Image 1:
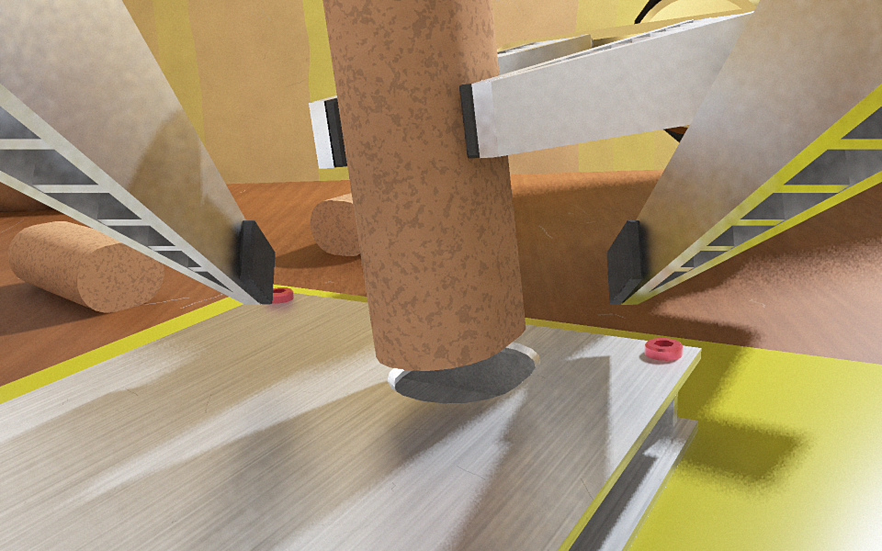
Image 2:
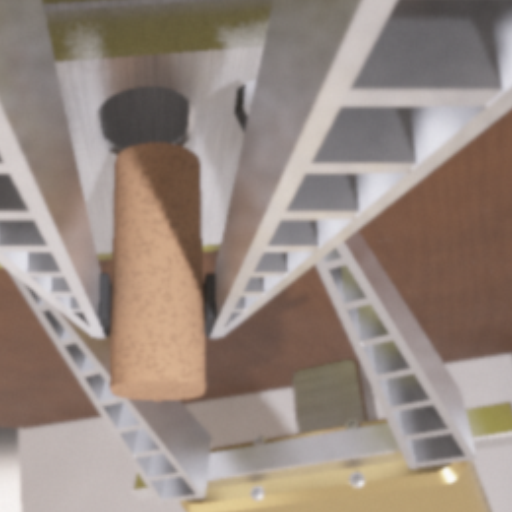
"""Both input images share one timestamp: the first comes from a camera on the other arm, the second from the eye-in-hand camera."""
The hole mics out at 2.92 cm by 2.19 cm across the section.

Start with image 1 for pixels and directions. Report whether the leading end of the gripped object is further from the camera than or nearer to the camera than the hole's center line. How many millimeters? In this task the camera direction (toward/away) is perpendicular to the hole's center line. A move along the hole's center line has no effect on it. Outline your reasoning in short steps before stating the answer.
Image 1: leading end at (452, 339), hole at (465, 367)
Image 2: leading end at (157, 172), hole at (145, 125)
Let g be the gap along the axis, d the offset away from image 1's camera, and s the offset to the right in image 1
s ≈ -2.0 mm
In image 1 it looks 4.7 mm out along the axis: 0.93 g + 0.37 d = 4.7
In image 2 it looks 11.6 mm out along the axis: 0.84 g - 0.48 d - 0.25 s = 11.6
Solving: g = 8.4 mm, d = -8.4 mm
Answer: nearer, 8.4 mm
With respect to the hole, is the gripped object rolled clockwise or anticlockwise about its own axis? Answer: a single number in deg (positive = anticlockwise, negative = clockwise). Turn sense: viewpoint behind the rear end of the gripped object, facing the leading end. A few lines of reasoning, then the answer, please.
Across its leading end, its midline runs from (398, 336) to (511, 343)
Matched to the hole, that would run from (398, 336) to (511, 343)
So it's rolled about 0°
Answer: 0
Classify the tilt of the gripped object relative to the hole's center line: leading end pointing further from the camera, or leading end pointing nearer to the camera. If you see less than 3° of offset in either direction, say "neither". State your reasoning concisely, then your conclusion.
If it were straight, the gripped object would be seen about 70° from end-on
It's seen about 72° from end-on
Its rear end leans 72 - 70 = 2° further from the camera, so its leading end points nearer to the camera
Answer: neither
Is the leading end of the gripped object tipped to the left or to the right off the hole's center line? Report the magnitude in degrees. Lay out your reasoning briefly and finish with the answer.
Leading end at (452, 339)
50 mm back along its center line: (413, 31)
If it were straight, that would be at (439, 28)
The difference has a component of 26.3 px to the left
At about 6.57 px/mm, that's 26.3 / 6.57 = 4.0 mm
Its rear end leans asin(4.0 / 50) = 5° that way, so its leading end points to the right
Answer: right, 5°
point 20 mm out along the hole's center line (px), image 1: (461, 260)
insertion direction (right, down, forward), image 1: [0.04, 0.96, 0.27]
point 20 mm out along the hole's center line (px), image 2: (152, 199)
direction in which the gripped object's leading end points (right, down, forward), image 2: [0.00, -0.96, 0.27]
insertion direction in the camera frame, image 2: [-0.09, -0.96, 0.28]
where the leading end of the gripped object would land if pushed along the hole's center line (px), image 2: (154, 143)
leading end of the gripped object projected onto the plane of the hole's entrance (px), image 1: (454, 386)
